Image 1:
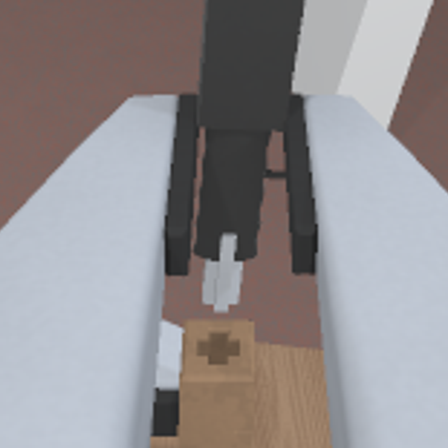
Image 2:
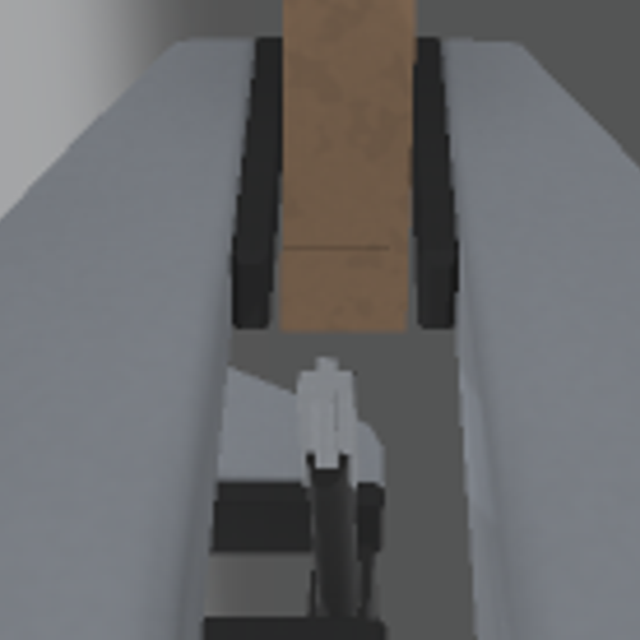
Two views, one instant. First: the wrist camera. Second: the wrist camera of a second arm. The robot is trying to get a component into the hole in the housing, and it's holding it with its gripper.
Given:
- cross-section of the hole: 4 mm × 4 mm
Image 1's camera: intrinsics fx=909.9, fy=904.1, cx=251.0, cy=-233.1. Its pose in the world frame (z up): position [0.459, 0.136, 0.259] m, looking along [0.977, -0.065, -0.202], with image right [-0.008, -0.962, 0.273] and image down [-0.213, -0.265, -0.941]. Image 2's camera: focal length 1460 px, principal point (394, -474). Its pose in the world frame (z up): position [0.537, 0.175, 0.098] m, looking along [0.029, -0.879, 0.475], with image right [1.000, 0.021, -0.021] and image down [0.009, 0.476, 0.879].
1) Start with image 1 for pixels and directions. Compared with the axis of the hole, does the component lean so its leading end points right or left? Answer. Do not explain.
Left
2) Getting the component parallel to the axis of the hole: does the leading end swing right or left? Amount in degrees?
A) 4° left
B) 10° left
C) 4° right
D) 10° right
C
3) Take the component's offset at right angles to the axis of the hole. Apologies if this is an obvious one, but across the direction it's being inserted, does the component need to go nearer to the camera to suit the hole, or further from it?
further
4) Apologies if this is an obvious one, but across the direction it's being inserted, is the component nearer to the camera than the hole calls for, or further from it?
nearer
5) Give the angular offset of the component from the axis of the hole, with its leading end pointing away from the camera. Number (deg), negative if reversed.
-3
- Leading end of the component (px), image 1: (219, 299)
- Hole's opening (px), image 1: (218, 346)
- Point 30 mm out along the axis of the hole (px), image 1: (225, 85)
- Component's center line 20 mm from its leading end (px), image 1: (240, 116)
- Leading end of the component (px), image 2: (325, 379)
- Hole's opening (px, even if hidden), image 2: (344, 290)
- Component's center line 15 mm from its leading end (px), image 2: (335, 550)
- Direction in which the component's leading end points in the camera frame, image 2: [-0.03, -0.95, -0.32]
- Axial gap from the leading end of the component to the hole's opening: 6.8 mm
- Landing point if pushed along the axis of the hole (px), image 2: (326, 289)
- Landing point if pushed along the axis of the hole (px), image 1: (218, 356)
